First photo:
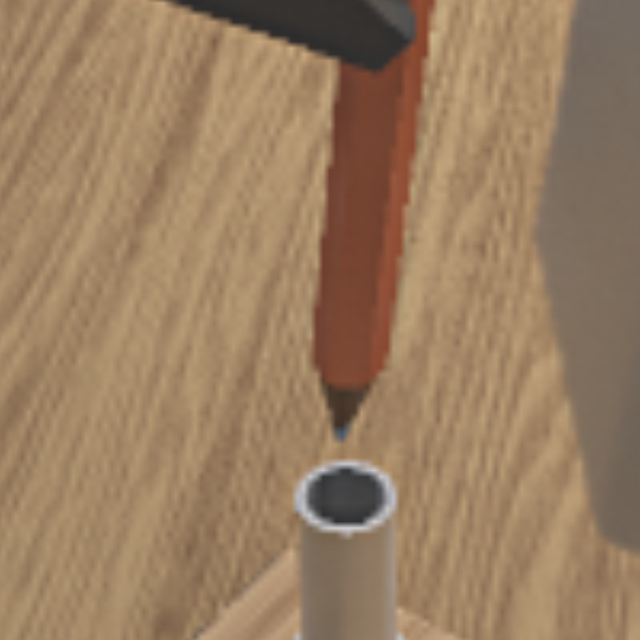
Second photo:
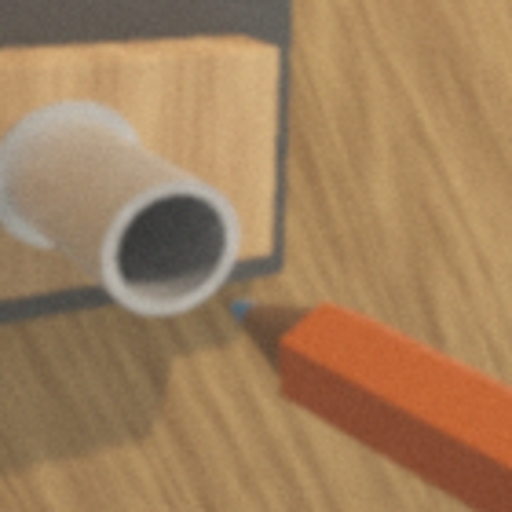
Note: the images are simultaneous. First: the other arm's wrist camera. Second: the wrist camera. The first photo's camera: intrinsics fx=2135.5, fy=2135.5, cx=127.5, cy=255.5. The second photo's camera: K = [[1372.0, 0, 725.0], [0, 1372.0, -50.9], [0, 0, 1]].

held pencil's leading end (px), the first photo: (339, 439)
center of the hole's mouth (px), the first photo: (345, 496)
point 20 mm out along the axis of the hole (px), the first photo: (343, 395)
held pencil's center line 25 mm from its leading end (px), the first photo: (353, 315)
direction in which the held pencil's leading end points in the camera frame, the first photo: [-0.01, 0.73, 0.69]
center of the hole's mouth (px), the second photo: (172, 247)
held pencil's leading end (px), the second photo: (234, 307)
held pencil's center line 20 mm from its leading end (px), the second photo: (348, 368)
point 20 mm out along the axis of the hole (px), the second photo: (249, 301)
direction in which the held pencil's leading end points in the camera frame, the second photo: [-0.76, -0.12, 0.64]
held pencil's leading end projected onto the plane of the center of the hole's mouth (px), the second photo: (182, 269)
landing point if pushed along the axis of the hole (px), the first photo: (341, 510)
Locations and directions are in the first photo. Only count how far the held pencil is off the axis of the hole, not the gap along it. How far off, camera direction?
2.8 mm too close to the camera.
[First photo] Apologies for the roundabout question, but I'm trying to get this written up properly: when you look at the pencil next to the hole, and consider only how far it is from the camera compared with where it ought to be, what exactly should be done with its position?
Move it farther from the camera
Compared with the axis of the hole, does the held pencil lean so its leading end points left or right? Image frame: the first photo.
left
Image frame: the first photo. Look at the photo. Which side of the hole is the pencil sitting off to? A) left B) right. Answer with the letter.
A
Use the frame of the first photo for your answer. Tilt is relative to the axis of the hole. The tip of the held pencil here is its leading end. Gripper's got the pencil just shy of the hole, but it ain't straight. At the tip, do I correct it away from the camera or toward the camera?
Toward
